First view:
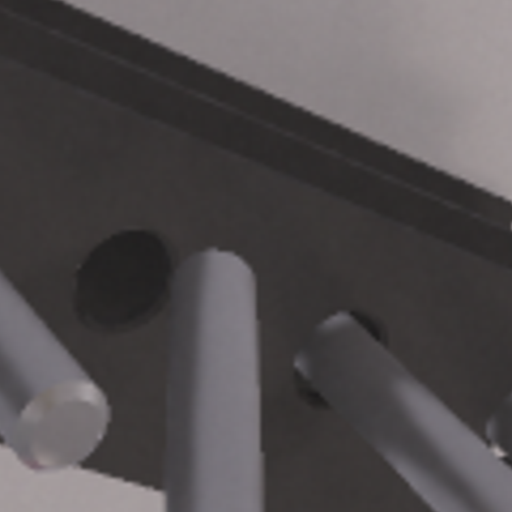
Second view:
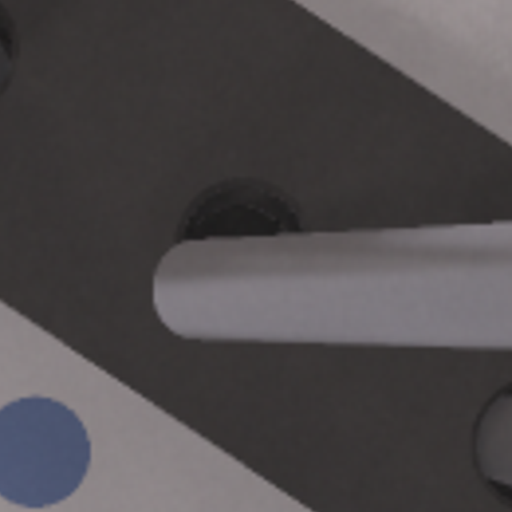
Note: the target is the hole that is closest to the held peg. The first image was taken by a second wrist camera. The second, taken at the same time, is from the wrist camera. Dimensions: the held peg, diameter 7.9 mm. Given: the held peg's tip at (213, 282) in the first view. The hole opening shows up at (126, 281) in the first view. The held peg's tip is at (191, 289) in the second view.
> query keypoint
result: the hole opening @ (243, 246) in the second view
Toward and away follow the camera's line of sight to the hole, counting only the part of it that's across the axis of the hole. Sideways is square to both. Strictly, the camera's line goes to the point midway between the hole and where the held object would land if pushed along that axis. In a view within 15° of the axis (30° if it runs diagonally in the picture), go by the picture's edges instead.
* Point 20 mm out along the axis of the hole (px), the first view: (225, 389)
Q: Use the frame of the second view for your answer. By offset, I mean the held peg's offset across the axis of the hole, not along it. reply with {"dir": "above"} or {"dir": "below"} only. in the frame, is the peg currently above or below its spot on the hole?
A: {"dir": "below"}
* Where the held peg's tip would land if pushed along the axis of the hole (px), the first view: (166, 234)
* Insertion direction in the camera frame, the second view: [0.03, 0.01, 1.00]
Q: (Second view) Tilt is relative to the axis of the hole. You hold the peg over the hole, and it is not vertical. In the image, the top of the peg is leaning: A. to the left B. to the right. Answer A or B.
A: B
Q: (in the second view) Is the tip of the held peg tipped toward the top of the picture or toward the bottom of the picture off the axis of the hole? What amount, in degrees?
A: 1.8 degrees up
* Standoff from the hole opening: 9.4 mm
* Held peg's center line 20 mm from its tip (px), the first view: (213, 403)
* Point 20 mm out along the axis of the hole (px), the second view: (250, 230)
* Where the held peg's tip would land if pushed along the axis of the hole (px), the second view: (191, 294)
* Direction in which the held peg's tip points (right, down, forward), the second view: [-0.44, -0.02, 0.90]
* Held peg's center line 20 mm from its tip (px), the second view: (323, 288)
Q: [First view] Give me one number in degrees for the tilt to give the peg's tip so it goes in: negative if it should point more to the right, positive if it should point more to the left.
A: +21.4°
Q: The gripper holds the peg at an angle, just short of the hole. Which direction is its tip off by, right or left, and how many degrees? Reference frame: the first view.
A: Right, 21.4 degrees
